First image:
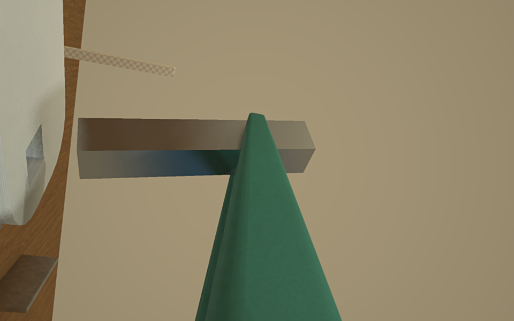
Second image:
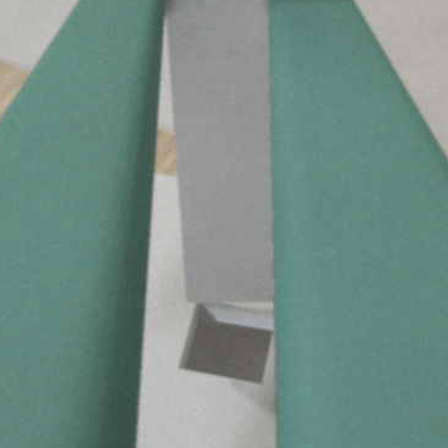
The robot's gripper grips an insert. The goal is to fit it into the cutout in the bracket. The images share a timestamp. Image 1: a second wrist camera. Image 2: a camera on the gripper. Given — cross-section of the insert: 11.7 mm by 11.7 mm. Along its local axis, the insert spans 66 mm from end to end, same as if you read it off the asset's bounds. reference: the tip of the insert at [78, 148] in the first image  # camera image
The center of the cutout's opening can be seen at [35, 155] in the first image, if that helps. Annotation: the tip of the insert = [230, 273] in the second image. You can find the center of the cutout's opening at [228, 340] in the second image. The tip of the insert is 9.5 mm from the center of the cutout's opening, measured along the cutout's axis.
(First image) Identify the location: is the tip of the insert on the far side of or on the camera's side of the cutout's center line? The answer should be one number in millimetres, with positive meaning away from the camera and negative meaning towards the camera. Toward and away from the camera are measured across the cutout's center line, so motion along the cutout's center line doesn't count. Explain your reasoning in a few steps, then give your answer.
The first image: tip at [78, 148], cutout at [35, 155]
The second image: tip at [230, 273], cutout at [228, 340]
Let g be the gap along the axis, d the offset away from the first image's camera, and s the offset downward in the first image
s ≈ -3.3 mm
In the first image it looks 10.0 mm out along the axis: 0.97 g + 0.26 d = 10.0
In the second image it looks 0.6 mm across the axis (right is positive): 0.8 d + 0.6 s = 0.6
Solving: g = 9.4 mm, d = 3.2 mm
Final answer: 3.2

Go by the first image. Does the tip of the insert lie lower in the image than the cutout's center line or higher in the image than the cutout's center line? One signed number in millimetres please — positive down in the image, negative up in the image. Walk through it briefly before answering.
Tip at [78, 148], cutout at [35, 155]
Gap along the axis ≈ 9.5 mm
Pushed straight in, it lands at [40, 143]
Its miss has a component of 12.6 px up in the image
Scale that way ≈ 3.86 px/mm
Offset = 12.6 / 3.86 = 3.3 mm
Final answer: -3.3

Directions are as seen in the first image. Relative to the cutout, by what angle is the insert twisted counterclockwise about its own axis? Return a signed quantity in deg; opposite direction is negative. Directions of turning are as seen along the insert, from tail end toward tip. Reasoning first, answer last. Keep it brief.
Across its tip, its midline runs from [78, 165] to [79, 132]
Matched to the cutout, that would run from [78, 162] to [79, 135]
So it's rolled about 11° counterclockwise
Final answer: 11

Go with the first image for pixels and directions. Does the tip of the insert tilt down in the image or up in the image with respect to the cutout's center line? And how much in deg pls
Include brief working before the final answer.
Tip at [78, 148]
50 mm back along its center line: [255, 147]
If it were straight, that would be at [259, 174]
The difference has a component of 27.1 px up in the image
At about 3.34 px/mm, that's 27.1 / 3.34 = 8.1 mm
Its tail end leans asin(8.1 / 50) = 9° that way, so its tip points down in the image
Final answer: 9° down

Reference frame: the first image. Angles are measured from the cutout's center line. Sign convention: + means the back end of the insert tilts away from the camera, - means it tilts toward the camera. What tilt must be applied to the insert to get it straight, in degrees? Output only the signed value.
-6

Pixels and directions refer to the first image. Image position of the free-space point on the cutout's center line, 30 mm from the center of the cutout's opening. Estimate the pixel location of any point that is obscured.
[154, 171]

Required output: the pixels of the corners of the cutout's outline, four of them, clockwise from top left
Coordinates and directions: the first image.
[41, 123], [43, 158], [29, 187], [25, 151]

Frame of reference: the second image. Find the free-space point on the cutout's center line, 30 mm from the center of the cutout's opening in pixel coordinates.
[223, 202]

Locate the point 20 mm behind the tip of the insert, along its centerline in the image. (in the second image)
[225, 156]

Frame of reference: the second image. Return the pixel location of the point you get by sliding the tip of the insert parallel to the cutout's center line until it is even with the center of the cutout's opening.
[231, 312]

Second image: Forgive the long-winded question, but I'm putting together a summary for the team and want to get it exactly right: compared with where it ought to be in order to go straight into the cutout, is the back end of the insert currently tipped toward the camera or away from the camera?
Away

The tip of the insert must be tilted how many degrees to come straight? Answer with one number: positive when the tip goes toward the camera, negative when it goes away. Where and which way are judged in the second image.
-11°
